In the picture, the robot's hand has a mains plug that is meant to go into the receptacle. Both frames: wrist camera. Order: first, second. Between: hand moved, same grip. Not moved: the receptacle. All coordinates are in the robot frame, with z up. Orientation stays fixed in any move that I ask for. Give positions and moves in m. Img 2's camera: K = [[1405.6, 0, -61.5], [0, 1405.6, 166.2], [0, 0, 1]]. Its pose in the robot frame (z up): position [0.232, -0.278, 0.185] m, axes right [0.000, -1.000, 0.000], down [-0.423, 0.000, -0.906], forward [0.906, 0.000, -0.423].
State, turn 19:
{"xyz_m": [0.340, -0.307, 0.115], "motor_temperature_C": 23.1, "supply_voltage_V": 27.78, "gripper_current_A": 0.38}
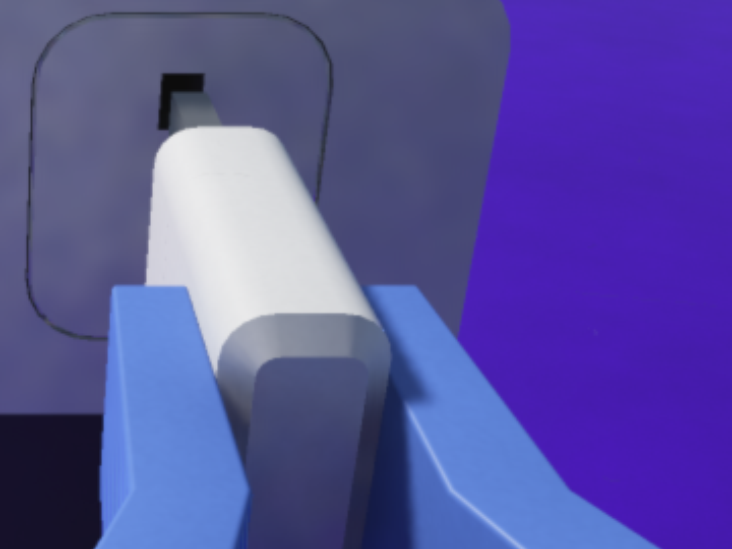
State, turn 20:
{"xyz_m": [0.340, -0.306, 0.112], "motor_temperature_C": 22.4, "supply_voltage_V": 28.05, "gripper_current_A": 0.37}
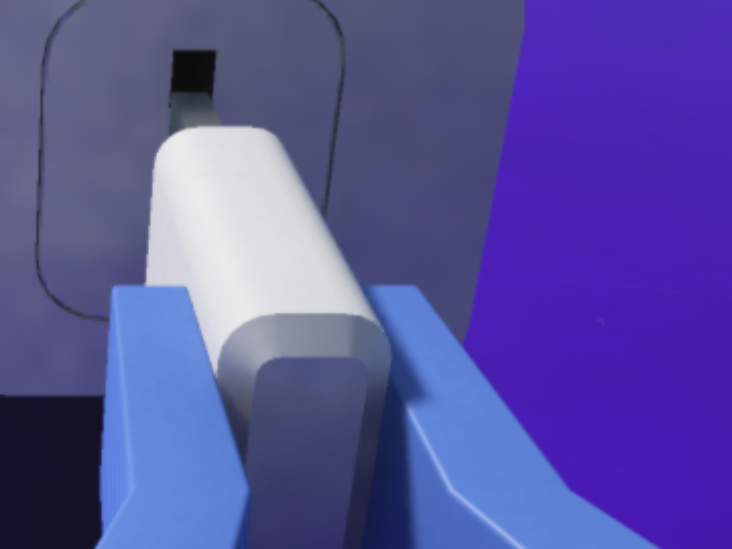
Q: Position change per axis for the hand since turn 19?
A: [0.000, 0.001, -0.003]
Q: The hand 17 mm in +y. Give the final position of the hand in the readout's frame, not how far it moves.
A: [0.340, -0.289, 0.112]
